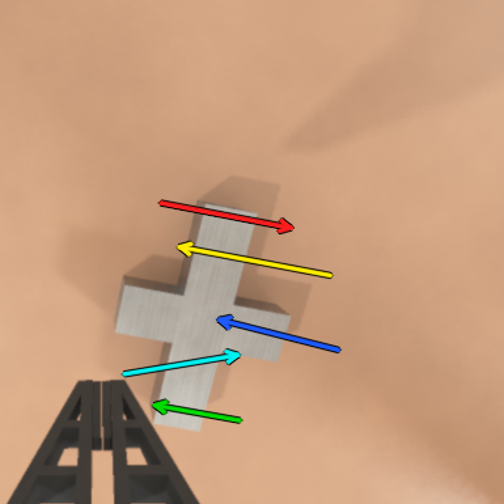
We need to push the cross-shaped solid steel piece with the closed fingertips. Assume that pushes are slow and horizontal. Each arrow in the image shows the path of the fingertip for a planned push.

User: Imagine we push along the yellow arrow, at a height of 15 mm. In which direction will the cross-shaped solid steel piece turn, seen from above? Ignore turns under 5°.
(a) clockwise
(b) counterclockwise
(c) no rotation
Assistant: b
